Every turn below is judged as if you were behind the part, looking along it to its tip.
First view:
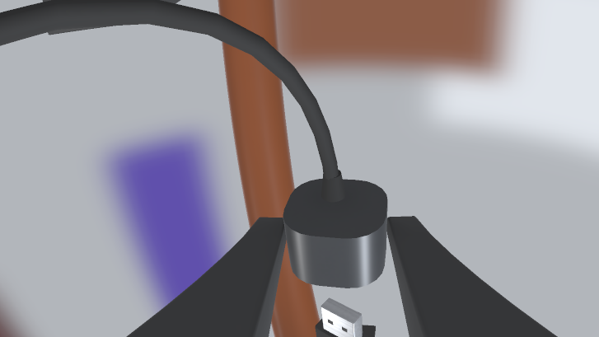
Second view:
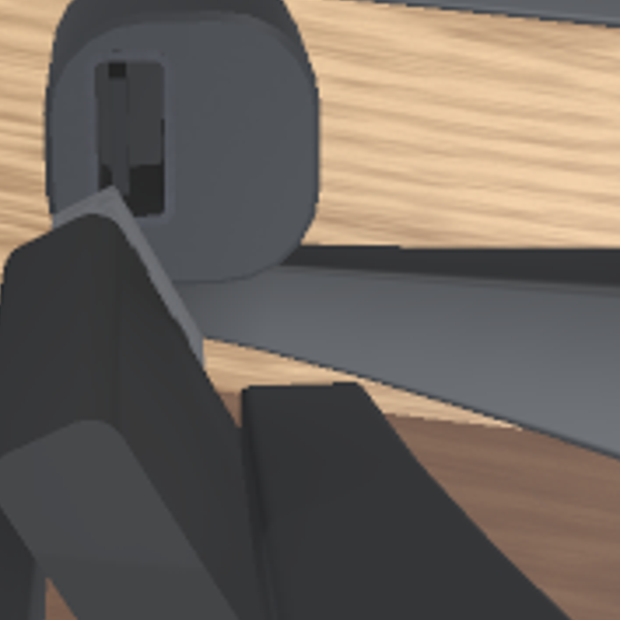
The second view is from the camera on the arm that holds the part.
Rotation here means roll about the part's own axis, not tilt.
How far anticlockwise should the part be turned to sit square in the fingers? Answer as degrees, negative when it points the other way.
-27
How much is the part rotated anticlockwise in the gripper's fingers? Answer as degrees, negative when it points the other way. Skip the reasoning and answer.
27
